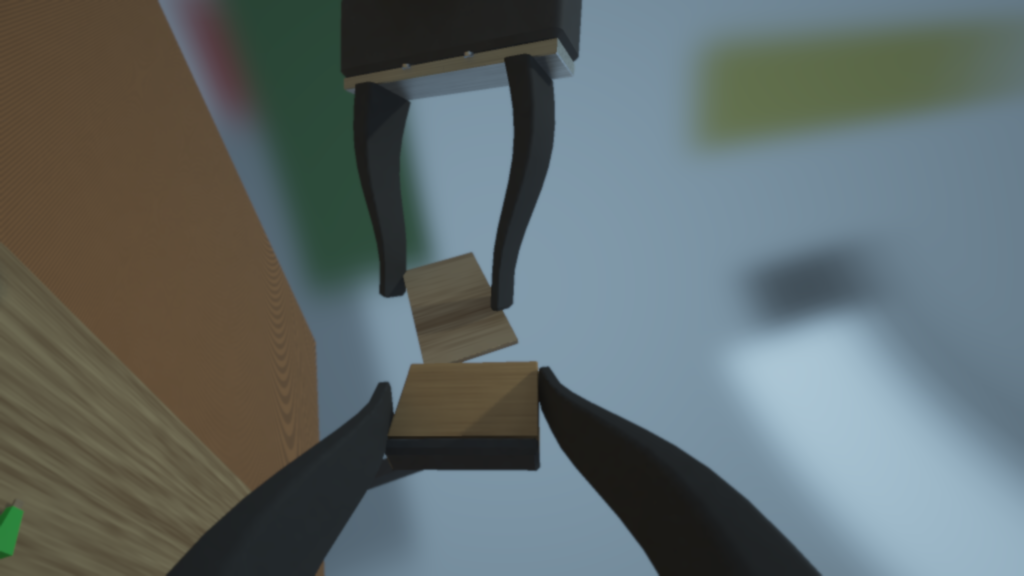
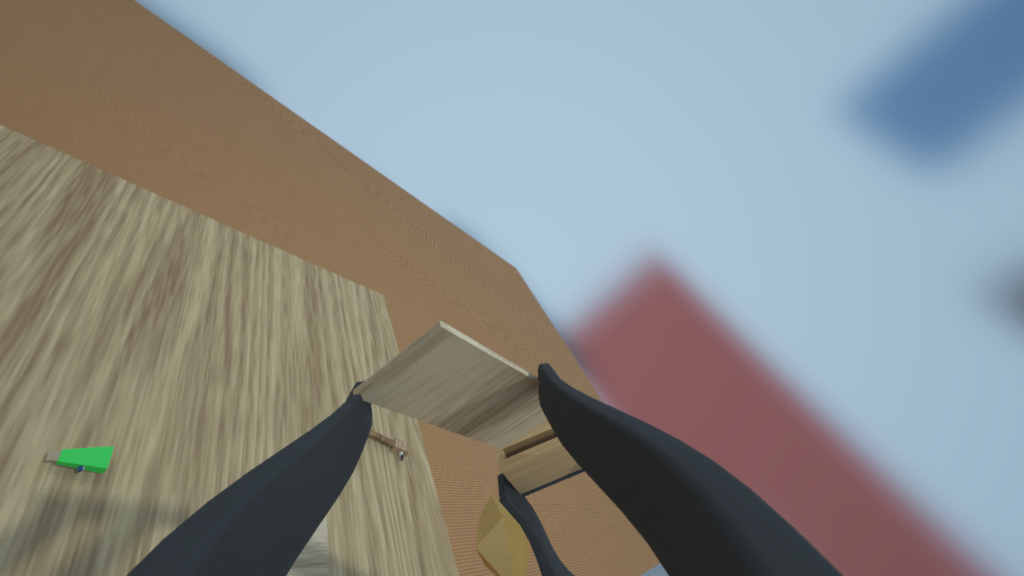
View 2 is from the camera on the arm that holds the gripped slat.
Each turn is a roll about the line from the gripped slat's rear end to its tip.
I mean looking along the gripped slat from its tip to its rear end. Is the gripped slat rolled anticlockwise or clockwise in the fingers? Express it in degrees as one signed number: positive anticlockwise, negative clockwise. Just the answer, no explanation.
-7

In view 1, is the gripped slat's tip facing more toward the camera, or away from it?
toward

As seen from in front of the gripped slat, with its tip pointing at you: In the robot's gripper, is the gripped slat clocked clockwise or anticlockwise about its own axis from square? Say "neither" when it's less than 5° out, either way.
clockwise
